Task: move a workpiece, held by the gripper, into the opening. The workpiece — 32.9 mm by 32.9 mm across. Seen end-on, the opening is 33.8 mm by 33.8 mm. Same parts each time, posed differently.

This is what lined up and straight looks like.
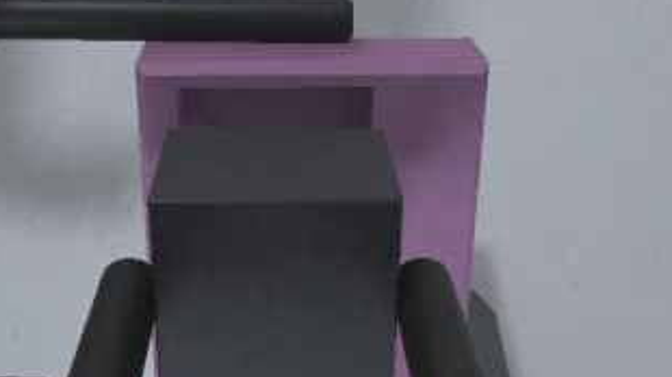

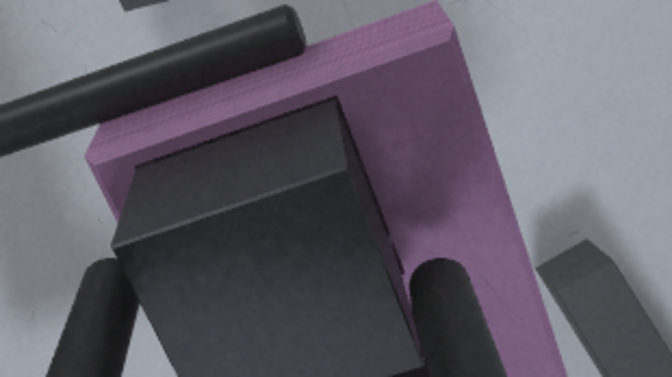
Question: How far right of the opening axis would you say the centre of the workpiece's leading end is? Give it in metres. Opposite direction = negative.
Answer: 0.000

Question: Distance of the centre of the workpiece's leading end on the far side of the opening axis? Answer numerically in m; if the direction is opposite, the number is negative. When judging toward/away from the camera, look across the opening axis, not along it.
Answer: 0.000

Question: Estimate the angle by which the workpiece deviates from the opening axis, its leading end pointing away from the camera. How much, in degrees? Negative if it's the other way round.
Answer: 0

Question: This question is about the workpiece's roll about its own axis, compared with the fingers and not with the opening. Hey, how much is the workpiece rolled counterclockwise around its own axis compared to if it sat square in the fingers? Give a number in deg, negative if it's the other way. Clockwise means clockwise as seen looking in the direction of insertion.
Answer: +21
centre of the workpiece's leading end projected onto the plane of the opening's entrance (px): (271, 221)
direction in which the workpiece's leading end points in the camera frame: [0.01, -0.33, 0.94]
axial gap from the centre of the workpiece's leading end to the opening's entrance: 0.000 m

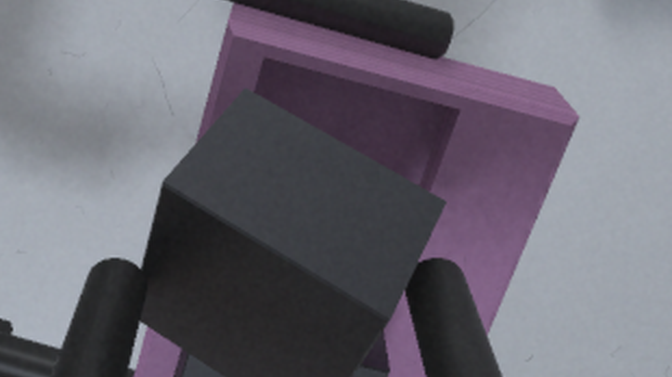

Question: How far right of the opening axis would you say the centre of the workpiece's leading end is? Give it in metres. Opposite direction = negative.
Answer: -0.004

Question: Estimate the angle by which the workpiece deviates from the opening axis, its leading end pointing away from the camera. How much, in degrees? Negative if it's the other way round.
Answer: -15

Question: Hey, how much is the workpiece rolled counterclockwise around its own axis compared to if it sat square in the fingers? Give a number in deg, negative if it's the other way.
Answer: -16
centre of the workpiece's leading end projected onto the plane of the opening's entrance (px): (311, 172)
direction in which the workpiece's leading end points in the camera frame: [0.46, -0.52, 0.72]
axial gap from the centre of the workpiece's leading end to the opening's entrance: 0.013 m

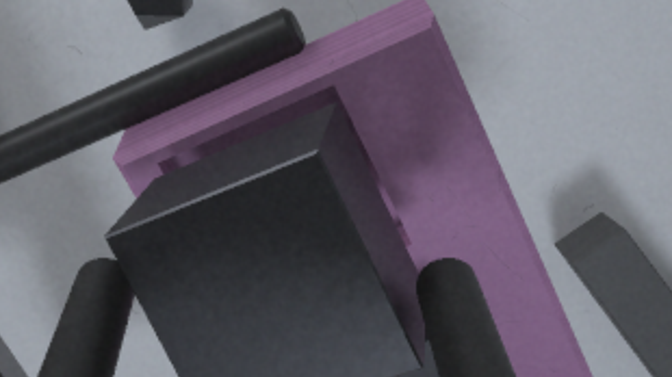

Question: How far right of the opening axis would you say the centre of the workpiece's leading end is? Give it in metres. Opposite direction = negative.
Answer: 0.000

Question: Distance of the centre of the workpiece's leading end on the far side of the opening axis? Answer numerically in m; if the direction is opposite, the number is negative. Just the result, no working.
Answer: -0.002

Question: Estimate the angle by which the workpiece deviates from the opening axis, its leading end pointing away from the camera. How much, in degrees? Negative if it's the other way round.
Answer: +6

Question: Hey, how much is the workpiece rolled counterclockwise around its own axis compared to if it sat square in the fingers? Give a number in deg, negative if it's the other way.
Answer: +26
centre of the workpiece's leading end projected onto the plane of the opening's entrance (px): (287, 192)
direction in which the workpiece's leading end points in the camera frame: [0.19, -0.23, 0.95]
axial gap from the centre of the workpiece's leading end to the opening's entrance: 0.013 m

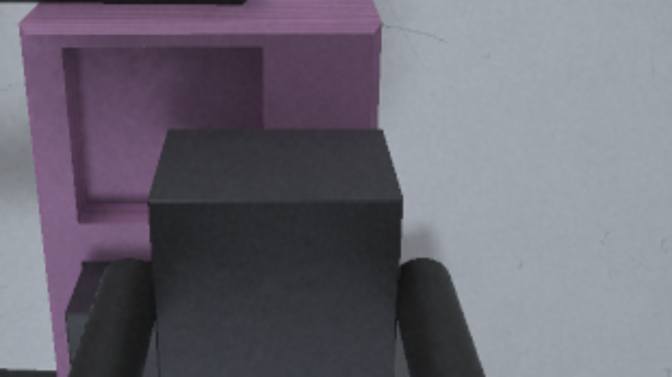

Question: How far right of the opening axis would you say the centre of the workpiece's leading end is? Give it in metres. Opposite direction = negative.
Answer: +0.020

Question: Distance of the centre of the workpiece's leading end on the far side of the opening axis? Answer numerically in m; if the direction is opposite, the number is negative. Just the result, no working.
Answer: +0.005

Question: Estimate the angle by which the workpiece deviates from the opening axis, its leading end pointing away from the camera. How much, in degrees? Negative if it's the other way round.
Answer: 0

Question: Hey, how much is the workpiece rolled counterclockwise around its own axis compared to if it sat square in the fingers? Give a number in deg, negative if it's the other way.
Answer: 0
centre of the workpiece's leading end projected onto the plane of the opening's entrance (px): (275, 179)
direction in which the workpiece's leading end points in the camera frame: [0.01, -0.34, 0.94]
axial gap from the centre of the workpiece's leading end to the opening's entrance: 0.015 m

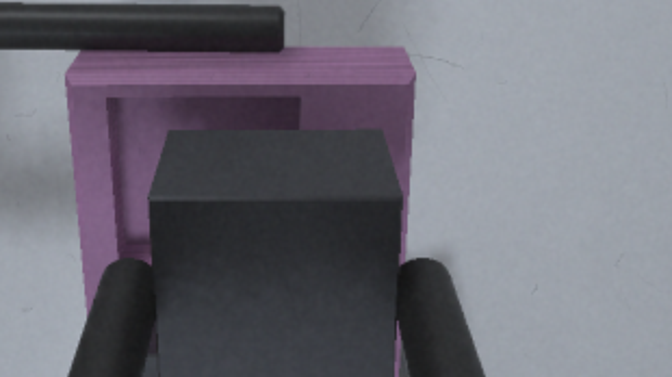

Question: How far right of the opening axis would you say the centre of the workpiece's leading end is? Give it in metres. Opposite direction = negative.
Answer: +0.012

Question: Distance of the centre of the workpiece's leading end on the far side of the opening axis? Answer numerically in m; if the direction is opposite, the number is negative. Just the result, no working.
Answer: -0.003

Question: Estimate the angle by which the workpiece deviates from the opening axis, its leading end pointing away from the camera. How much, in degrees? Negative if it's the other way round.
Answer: +1

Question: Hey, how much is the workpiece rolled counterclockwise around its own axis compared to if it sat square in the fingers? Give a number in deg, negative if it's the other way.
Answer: 0
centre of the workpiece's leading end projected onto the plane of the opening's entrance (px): (275, 176)
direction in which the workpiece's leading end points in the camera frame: [0.01, -0.32, 0.95]
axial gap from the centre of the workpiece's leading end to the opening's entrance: 0.016 m

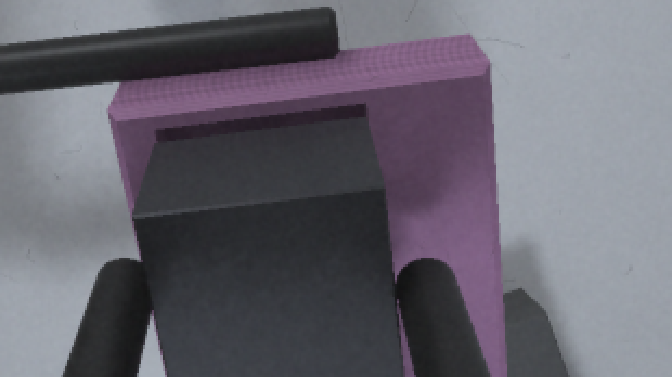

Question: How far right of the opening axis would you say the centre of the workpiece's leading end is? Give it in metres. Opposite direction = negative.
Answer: 0.000

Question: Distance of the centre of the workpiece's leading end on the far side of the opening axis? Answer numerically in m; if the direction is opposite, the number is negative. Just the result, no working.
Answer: 0.000

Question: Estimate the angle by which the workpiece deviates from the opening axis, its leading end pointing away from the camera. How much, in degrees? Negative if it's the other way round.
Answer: 0

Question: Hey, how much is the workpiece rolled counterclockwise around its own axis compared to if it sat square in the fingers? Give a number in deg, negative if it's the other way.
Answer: +8
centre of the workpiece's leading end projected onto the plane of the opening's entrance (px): (274, 210)
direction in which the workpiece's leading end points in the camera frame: [0.01, -0.33, 0.94]
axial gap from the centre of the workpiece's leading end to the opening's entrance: 0.004 m
